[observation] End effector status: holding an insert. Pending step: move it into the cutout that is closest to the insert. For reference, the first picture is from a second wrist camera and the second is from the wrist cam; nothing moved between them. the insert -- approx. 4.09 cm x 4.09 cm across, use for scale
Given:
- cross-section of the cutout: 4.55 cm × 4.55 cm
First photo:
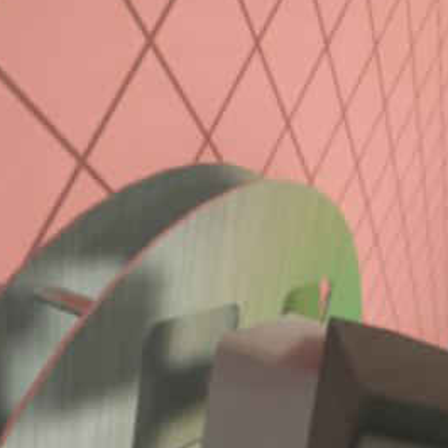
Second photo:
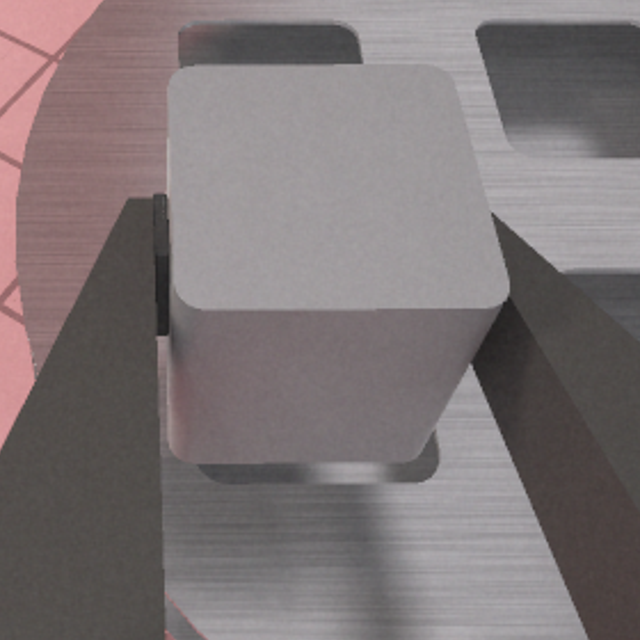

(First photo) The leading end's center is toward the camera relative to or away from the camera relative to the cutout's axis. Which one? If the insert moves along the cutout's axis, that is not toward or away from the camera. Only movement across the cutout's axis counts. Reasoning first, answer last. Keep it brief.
The first photo: leading end at (247, 396), cutout at (189, 385)
The second photo: leading end at (285, 347), cutout at (307, 368)
Let g be the gap along the axis, d the offset away from the first photo's camera, and s the offset downward in the first photo
s ≈ -3.5 mm
In the first photo it looks 15.0 mm out along the axis: 0.87 g + 0.49 d + 0.01 s = 15.0
In the second photo it looks 2.2 mm out along the axis: 0.47 g + 0.88 d - 0.09 s = 2.2
Solving: g = 23.0 mm, d = -10.1 mm
Answer: Toward
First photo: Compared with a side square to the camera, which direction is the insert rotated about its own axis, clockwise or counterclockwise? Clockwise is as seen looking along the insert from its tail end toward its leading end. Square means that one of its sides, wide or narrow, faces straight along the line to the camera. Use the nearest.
Counterclockwise
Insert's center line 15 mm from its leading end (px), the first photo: (298, 415)
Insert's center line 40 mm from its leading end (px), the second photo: (317, 209)
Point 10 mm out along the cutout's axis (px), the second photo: (314, 344)
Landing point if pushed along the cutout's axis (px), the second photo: (271, 404)
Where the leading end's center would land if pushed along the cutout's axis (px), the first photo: (176, 367)
